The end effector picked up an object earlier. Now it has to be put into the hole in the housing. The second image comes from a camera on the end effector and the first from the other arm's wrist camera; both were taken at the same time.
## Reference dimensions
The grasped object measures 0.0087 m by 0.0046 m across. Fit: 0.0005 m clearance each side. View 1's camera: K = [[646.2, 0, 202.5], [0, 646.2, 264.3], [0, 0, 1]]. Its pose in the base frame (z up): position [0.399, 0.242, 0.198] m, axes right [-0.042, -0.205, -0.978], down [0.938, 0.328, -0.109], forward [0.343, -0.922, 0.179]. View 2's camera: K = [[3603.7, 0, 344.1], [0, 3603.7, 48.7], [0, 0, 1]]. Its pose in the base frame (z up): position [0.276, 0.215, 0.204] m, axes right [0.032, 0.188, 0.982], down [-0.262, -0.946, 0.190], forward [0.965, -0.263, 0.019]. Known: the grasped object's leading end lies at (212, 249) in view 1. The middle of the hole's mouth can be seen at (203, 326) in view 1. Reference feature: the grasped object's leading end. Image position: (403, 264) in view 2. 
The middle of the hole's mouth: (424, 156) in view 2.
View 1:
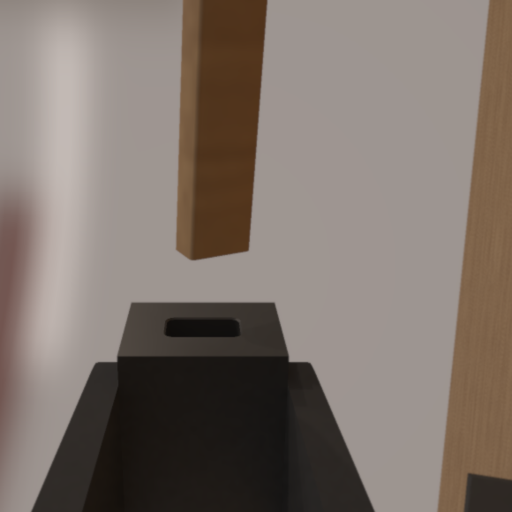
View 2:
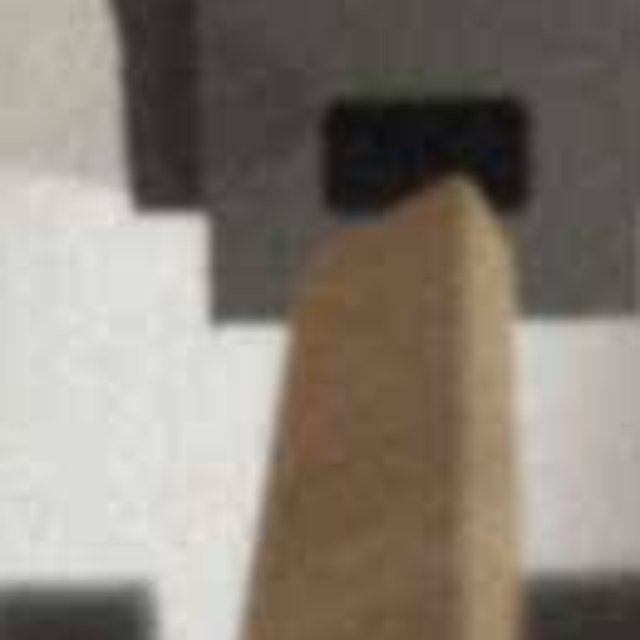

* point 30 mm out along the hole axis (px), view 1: (203, 90)
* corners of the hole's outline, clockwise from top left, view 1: (167, 318), (238, 318), (241, 336), (164, 336)
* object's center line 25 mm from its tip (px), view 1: (223, 44)
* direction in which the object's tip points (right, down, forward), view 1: [-0.04, 0.92, 0.38]
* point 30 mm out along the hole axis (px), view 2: (448, 391)
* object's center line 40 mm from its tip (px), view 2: (382, 609)
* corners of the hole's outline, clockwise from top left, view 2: (318, 100), (528, 96), (529, 212), (320, 216)
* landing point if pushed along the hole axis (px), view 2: (398, 193)
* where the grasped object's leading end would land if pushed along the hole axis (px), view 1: (212, 321)

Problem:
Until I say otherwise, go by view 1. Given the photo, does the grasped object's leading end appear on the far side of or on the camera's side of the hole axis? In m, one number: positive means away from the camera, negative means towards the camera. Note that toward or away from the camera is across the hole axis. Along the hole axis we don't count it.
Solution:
0.0018

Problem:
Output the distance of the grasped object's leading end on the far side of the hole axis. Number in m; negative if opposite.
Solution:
0.0018

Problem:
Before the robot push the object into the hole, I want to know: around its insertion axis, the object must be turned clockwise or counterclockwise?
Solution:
Clockwise

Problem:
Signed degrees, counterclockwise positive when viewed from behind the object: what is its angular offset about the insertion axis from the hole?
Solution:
+30

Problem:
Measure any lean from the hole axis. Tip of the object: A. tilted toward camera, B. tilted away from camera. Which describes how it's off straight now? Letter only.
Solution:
B

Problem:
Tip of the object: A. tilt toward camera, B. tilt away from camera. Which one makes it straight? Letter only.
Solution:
A

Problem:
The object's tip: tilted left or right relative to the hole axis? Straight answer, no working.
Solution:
left

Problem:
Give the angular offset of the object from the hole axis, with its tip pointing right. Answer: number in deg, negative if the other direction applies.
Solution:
-2
